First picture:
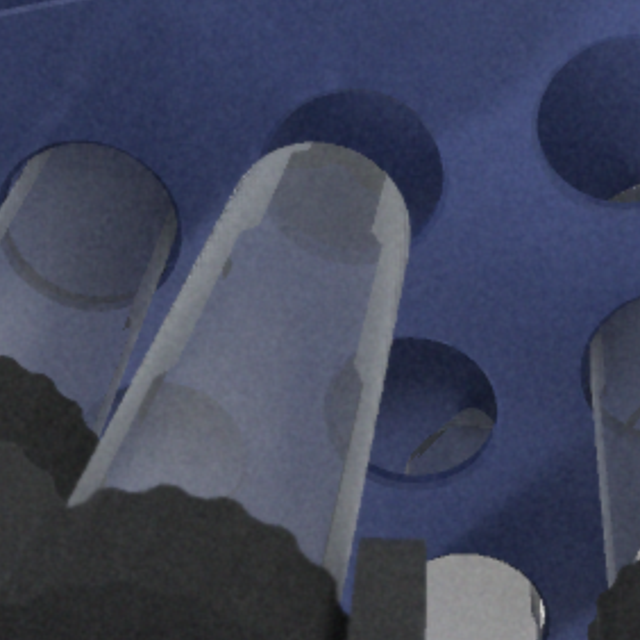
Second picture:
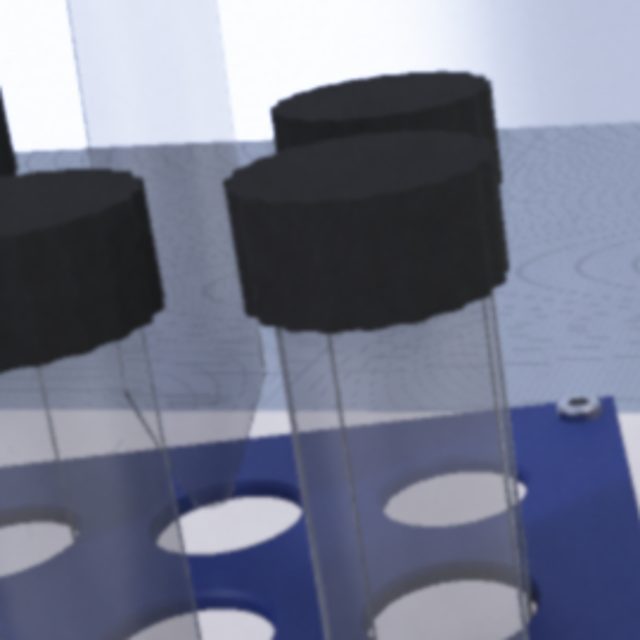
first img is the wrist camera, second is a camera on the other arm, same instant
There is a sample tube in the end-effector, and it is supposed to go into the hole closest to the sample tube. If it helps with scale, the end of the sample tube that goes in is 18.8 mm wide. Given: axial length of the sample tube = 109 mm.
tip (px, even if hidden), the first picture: (334,184)
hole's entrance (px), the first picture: (353,178)
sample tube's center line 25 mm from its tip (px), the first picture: (308,259)
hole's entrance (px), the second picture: (228,514)
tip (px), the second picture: (212,502)
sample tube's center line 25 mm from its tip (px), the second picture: (187,321)
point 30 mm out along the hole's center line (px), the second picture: (190,305)
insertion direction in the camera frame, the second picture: [0.10, 0.96, 0.27]
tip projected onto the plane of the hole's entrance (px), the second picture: (214,515)
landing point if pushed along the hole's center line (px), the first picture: (336,178)
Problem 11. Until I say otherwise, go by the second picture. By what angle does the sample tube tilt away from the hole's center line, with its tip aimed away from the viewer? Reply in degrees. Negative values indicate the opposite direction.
-7
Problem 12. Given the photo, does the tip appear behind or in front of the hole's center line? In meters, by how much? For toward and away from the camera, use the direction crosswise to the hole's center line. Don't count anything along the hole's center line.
behind, 0.0009 m
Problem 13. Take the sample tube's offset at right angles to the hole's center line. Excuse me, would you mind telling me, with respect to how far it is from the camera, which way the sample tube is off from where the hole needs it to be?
Too far from the camera
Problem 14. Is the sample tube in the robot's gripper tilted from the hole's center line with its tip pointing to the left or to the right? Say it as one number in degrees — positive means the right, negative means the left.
-2
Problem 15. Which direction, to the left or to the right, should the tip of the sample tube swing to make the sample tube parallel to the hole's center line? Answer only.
right
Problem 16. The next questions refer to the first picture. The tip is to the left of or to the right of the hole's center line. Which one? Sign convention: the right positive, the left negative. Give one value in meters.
-0.0019
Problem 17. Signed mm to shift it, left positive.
-1.9 mm
